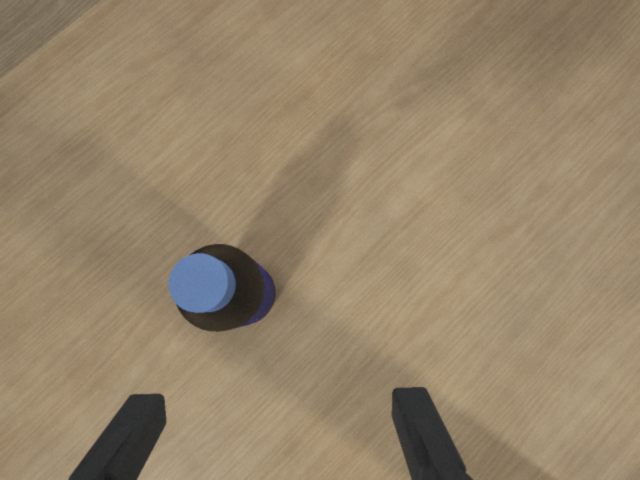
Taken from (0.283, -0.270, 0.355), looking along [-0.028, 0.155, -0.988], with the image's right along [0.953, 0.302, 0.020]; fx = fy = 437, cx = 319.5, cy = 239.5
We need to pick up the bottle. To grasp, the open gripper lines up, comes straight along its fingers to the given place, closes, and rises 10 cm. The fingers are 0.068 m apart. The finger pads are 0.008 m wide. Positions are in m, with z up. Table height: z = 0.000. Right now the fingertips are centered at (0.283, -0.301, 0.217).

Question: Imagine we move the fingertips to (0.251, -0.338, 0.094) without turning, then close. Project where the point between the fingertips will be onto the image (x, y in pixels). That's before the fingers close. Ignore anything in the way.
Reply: (220, 406)

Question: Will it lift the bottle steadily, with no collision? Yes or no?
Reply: No

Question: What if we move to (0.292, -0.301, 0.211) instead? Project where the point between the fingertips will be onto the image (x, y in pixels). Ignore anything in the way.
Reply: (306, 410)

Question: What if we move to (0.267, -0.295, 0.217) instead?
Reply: (236, 372)

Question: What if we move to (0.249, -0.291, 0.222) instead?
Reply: (179, 339)

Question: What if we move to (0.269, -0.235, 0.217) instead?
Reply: (301, 191)
